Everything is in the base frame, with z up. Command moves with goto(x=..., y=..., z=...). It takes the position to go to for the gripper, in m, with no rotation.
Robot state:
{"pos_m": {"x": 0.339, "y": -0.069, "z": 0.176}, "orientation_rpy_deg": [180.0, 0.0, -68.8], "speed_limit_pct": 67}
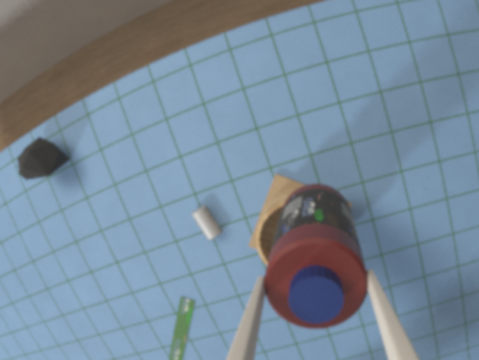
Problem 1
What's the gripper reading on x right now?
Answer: 0.339
